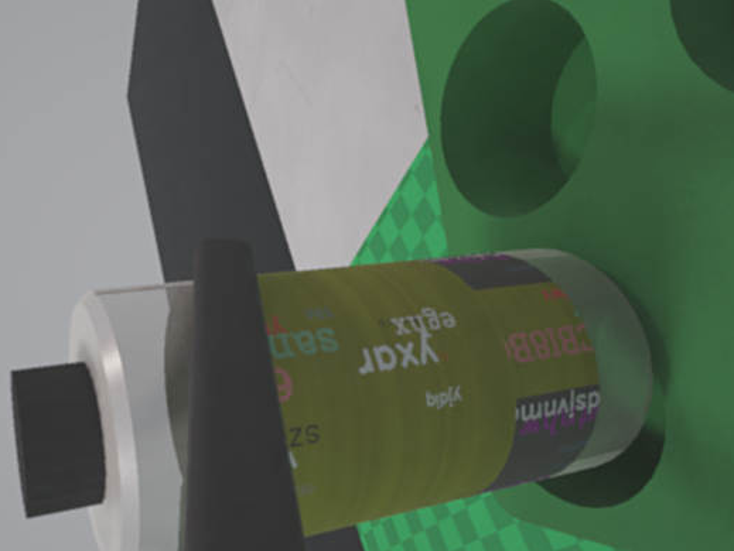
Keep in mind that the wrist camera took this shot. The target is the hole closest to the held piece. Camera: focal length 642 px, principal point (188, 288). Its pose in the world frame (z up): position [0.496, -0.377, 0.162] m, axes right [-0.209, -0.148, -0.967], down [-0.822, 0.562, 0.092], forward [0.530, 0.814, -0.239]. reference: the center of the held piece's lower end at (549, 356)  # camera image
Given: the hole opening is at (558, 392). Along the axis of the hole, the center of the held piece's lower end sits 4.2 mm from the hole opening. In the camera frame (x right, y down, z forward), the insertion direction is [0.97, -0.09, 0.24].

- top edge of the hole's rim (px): (530, 285)
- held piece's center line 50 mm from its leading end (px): (353, 388)
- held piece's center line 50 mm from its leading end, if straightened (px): (342, 385)
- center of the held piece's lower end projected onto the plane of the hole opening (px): (565, 354)
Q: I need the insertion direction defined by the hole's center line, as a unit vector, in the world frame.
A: [0.00, 0.00, -1.00]
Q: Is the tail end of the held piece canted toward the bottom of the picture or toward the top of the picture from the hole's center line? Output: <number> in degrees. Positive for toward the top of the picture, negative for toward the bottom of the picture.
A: -1
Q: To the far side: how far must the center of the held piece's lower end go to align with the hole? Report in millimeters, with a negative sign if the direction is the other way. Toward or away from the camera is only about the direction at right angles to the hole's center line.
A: 5
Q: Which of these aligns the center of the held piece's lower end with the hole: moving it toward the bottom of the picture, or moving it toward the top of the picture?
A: down
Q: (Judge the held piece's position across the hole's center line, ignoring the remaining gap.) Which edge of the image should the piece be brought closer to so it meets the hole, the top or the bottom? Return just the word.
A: bottom
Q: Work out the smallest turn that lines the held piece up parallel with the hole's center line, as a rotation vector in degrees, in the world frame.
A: [-4, 3, 0]
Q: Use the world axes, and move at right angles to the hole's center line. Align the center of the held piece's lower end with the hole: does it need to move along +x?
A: no
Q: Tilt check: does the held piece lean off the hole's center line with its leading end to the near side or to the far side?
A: far side
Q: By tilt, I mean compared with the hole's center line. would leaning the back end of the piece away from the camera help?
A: yes
